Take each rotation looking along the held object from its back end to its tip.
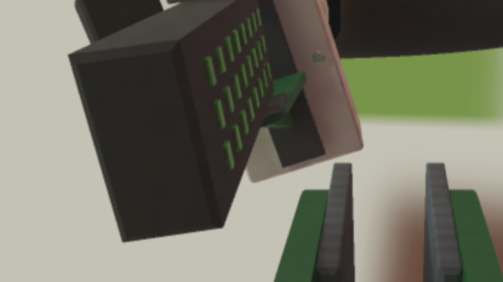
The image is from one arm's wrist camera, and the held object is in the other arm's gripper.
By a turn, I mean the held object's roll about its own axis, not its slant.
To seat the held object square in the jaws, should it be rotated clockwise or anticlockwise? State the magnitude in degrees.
Clockwise, 9°
